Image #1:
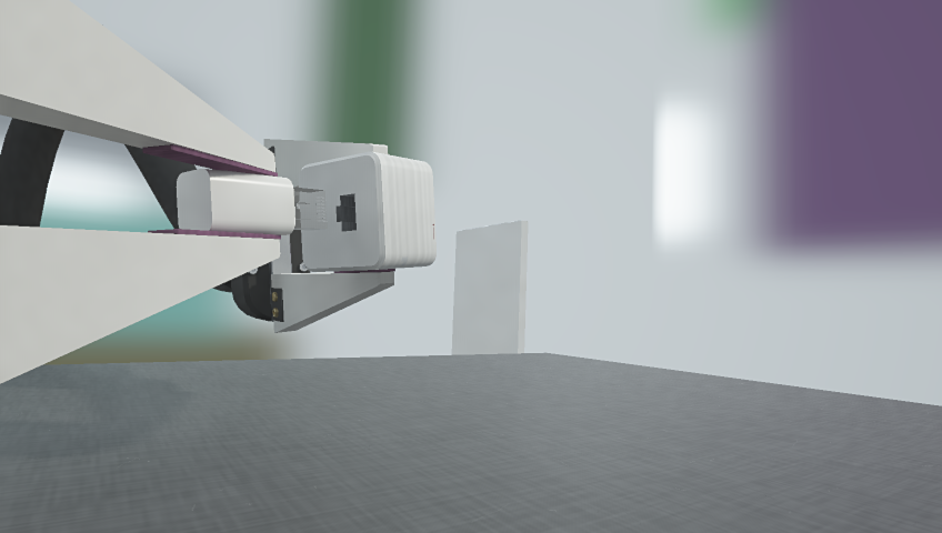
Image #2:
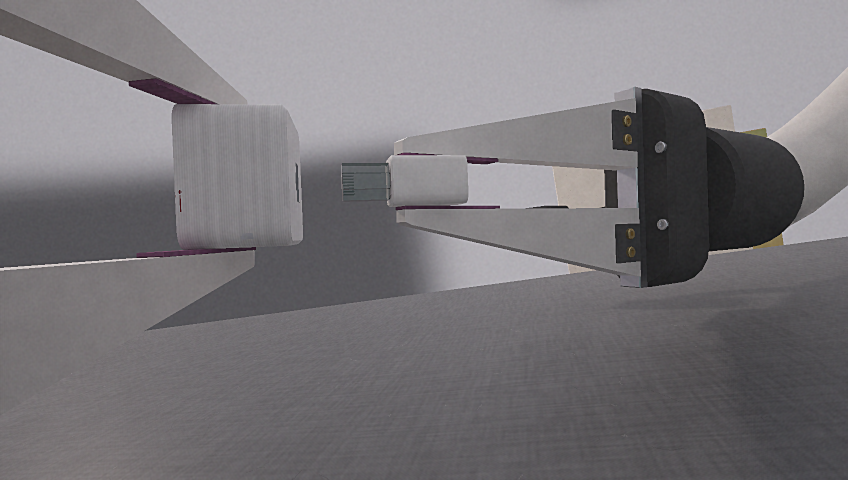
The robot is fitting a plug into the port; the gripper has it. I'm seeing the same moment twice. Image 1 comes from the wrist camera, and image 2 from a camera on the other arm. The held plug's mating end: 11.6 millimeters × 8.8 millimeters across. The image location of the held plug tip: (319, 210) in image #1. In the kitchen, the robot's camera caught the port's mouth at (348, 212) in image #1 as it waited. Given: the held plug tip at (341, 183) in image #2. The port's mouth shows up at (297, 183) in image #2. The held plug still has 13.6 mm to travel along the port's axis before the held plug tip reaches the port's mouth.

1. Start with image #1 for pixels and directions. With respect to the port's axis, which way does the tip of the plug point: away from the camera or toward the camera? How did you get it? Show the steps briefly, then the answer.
If it were straight, the plug would be seen about 50° from end-on
It's seen about 48° from end-on
Its back end leans 50 - 48 = 2° toward the camera, so its tip points away from the camera
Answer: away

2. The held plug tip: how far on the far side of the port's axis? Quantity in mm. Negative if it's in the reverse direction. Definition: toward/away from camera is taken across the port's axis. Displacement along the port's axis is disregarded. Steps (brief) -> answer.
Image #1: tip at (319, 210), port at (348, 212)
Image #2: tip at (341, 183), port at (297, 183)
Let g be the gap along the axis, d the offset away from image #1's camera, and s the offset downward in image #1
s ≈ -0.2 mm
In image #1 it looks 8.6 mm out along the axis: 0.73 g + 0.69 d = 8.6
In image #2 it looks 13.7 mm out along the axis: 1.0 g - 0.09 d - 0.02 s = 13.7
Solving: g = 13.5 mm, d = -1.9 mm
Answer: -1.9
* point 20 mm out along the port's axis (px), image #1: (297, 209)
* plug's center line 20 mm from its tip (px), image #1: (263, 206)
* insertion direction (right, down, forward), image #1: [0.56, -0.04, 0.83]
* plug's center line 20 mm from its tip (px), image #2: (403, 181)
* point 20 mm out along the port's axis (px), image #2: (362, 181)
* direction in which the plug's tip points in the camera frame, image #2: [-0.98, 0.04, -0.19]
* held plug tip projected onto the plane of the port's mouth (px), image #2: (298, 183)
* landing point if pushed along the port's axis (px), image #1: (352, 212)
